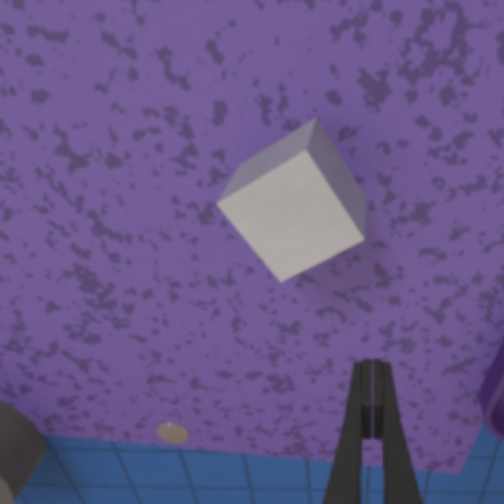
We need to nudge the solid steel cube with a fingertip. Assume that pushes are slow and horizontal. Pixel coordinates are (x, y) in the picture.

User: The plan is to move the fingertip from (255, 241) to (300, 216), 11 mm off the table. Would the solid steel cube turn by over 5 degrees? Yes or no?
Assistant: Yes
